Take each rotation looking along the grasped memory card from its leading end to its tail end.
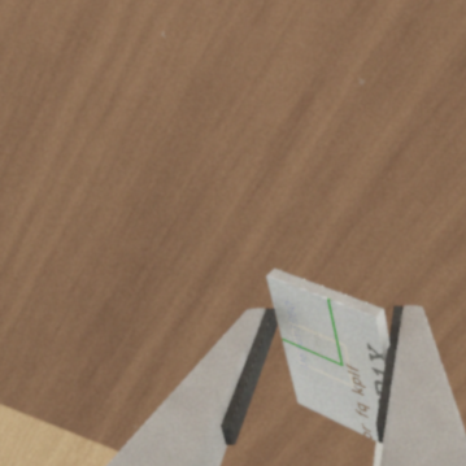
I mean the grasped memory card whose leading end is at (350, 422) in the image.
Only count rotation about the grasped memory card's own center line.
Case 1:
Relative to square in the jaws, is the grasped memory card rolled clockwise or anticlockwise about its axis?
Anticlockwise
